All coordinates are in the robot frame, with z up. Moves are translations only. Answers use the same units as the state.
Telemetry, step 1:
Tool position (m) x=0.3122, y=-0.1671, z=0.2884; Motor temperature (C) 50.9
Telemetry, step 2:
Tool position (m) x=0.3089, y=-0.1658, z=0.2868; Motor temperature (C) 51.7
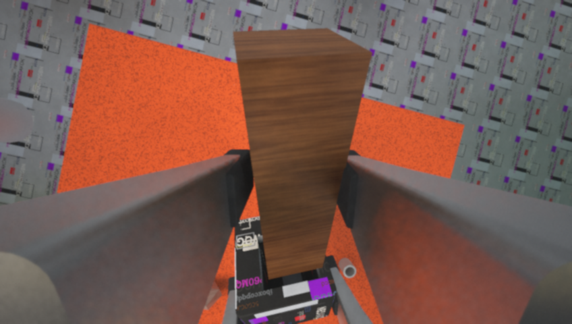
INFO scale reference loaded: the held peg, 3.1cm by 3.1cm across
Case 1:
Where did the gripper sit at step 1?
x=0.3122, y=-0.1671, z=0.2884
